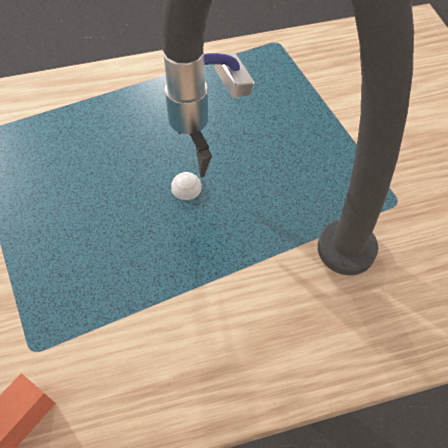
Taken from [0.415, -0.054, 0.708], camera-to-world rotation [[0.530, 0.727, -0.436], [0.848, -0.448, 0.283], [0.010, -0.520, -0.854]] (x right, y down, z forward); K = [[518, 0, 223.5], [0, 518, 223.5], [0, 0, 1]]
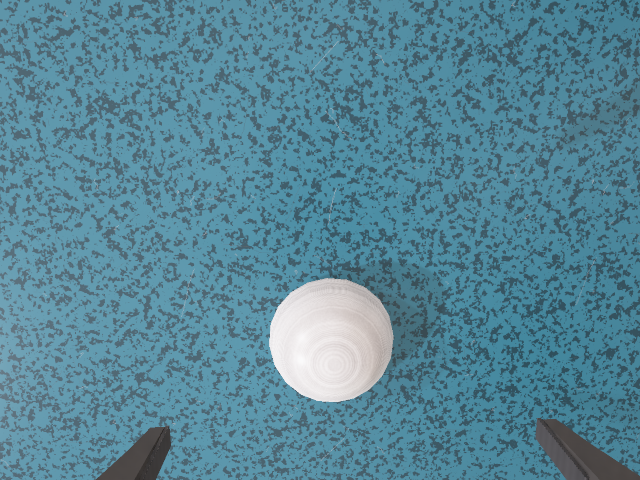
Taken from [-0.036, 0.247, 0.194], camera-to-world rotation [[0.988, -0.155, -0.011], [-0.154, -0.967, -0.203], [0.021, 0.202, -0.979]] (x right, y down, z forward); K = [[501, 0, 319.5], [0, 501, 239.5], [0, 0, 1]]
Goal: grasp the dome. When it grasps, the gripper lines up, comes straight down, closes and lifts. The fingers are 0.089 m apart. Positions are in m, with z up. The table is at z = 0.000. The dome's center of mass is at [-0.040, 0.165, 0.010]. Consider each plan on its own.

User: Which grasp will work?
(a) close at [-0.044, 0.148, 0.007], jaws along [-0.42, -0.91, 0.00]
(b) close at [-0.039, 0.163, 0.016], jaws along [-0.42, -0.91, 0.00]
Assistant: (a)
